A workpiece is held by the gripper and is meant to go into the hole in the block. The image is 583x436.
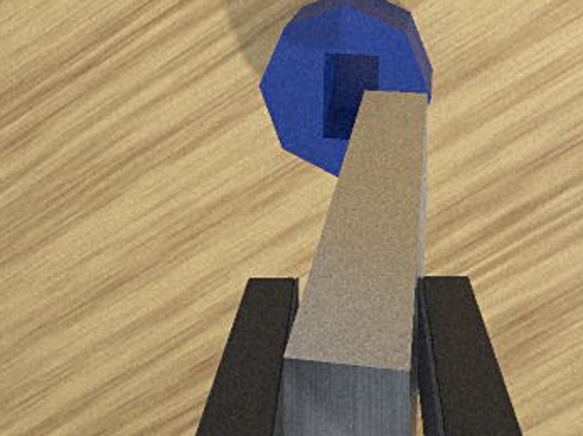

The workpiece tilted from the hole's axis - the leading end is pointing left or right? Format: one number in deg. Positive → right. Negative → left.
0

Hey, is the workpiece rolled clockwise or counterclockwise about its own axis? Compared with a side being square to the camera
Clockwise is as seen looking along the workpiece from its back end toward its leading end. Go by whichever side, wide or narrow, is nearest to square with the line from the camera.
Counterclockwise

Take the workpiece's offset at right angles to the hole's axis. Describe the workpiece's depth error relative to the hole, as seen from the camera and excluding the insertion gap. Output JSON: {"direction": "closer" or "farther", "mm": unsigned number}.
{"direction": "closer", "mm": 8.9}

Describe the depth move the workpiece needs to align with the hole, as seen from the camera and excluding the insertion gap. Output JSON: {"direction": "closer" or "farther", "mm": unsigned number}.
{"direction": "farther", "mm": 8.9}

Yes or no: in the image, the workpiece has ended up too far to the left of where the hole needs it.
No

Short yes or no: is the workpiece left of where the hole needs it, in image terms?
No

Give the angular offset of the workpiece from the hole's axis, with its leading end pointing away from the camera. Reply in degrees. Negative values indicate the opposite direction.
-1

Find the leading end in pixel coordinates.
(395, 141)

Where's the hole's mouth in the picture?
(350, 97)

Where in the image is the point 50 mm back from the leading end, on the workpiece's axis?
(377, 259)

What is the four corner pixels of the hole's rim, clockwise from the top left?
(324, 52), (378, 56), (377, 142), (322, 137)

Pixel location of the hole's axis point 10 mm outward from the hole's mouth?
(346, 108)

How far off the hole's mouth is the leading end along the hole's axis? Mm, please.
38.9 mm

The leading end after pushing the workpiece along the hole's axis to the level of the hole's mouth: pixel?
(404, 89)

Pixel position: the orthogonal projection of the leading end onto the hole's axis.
(330, 150)
